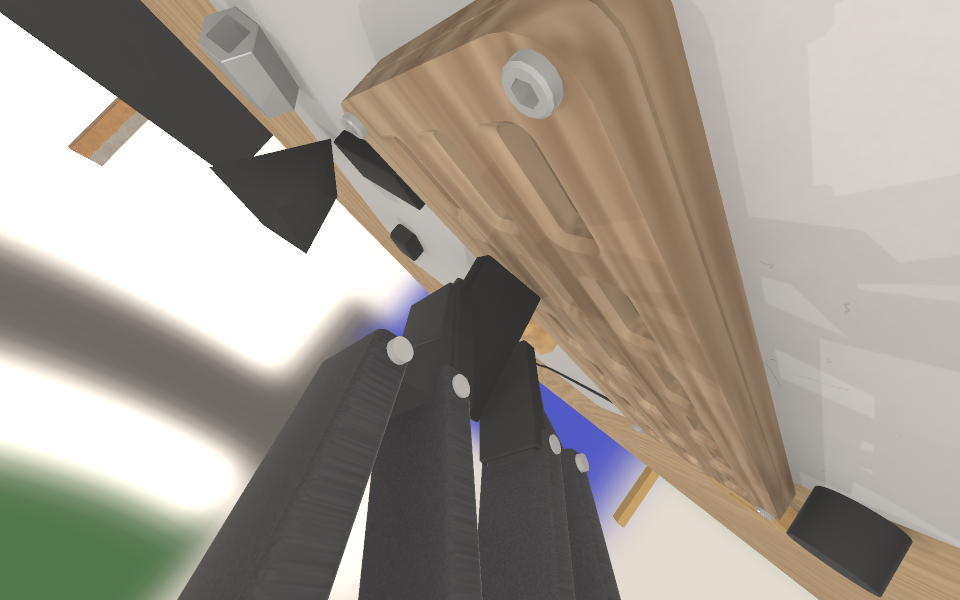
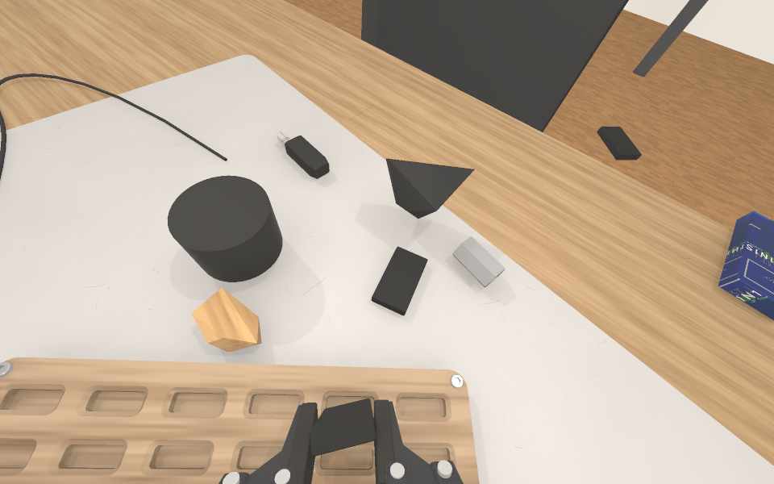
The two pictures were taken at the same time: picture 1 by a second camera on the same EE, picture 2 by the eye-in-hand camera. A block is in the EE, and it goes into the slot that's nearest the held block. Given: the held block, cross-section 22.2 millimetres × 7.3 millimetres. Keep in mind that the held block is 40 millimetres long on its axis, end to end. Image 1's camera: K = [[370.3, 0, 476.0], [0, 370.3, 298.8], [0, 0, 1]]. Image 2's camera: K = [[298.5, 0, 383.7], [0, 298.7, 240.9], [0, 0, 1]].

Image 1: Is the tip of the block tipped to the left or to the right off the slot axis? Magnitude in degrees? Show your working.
Tip at (509, 277)
20 mm back along its center line: (477, 337)
If it were straight, that would be at (467, 331)
The difference has a component of 11.1 px to the right
At about 3.56 px/mm, that's 11.1 / 3.56 = 3.1 mm
Its rear end leans asin(3.1 / 20) = 9° that way, so its tip points to the left
So: 9° left
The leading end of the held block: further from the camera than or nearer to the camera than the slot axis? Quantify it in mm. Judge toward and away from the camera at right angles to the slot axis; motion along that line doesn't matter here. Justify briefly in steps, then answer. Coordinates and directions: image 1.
Tip at (509, 277), slot at (505, 269)
Gap along the axis ≈ 1.6 mm
Pushed straight in, it lands at (513, 273)
Its miss has a component of 1.2 px nearer to the camera
Scale that way ≈ 0.76 px/mm
Offset = 1.2 / 0.76 = 1.6 mm
So: 1.6 mm nearer
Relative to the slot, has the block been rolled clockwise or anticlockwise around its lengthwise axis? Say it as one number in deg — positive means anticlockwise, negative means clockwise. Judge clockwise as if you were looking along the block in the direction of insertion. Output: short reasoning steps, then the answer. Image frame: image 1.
Across its tip, its midline runs from (482, 255) to (534, 298)
Matched to the slot, that would run from (487, 254) to (529, 298)
So it's rolled about 13° anticlockwise
So: 13
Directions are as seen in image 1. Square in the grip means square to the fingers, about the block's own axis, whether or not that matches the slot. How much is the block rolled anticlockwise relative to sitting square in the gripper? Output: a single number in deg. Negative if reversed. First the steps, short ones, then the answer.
Across its tip, its midline runs from (482, 255) to (534, 298)
Square in the fingers, that would run from (486, 254) to (530, 298)
So it's rolled about 10° anticlockwise
So: 10
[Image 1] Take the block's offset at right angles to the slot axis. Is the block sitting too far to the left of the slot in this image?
No
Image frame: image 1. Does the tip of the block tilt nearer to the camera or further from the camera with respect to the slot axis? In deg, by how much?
9° further
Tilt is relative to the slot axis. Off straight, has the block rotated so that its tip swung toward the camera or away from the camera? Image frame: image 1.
Away from the camera
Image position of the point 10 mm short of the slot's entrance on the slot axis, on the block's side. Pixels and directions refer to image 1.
(485, 295)
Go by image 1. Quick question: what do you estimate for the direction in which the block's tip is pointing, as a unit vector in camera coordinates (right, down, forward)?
[0.47, -0.84, 0.27]
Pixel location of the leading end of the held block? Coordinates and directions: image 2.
(348, 411)
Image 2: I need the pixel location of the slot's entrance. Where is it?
(350, 405)
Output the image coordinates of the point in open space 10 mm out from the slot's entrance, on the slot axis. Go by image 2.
(350, 404)
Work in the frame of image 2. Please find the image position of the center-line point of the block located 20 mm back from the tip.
(345, 422)
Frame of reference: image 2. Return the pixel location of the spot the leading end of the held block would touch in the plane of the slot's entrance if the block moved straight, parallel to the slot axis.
(348, 412)
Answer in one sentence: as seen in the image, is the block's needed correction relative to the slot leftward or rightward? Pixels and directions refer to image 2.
Its needed correction is rightward.
